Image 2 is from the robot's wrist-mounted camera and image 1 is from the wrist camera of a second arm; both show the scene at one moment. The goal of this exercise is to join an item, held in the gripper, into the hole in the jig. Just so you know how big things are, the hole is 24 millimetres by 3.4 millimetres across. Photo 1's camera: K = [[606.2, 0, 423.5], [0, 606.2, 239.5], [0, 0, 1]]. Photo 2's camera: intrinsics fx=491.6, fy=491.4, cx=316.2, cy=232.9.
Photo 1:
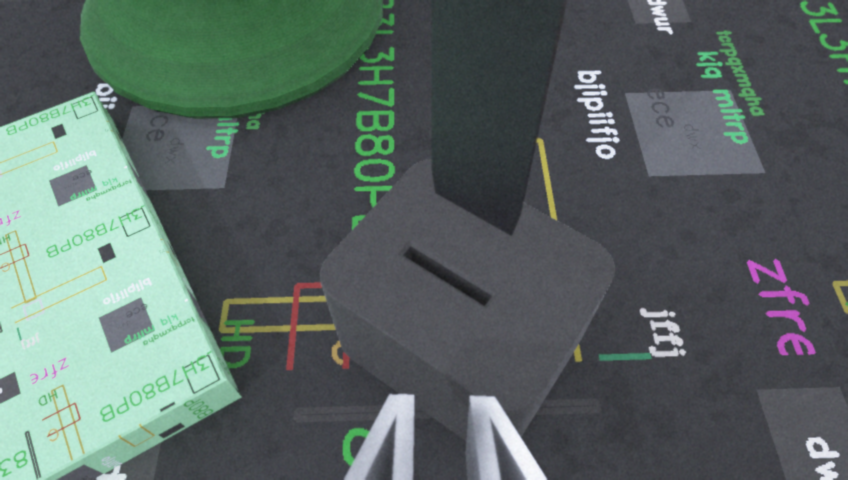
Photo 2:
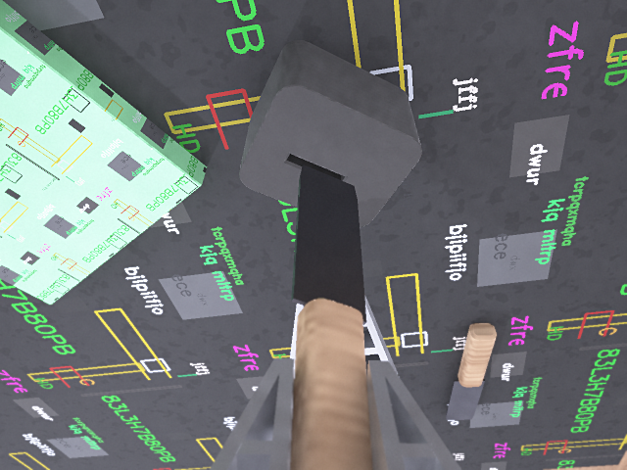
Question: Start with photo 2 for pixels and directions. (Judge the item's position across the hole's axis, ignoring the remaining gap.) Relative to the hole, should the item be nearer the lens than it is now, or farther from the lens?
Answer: Farther
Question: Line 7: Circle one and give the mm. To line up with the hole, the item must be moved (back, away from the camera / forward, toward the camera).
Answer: Back, away from the camera, 8.0 mm
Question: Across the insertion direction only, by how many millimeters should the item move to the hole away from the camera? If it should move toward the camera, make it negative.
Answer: +8.0 mm
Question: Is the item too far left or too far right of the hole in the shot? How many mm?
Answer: Right, 4.6 mm
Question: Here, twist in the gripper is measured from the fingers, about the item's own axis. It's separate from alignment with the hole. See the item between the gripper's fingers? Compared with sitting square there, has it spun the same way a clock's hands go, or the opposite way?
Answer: It has spun the same way as a clock's hands, by 25°.
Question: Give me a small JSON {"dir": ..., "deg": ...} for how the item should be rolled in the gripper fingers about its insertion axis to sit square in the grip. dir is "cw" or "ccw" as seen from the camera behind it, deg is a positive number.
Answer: {"dir": "ccw", "deg": 25}
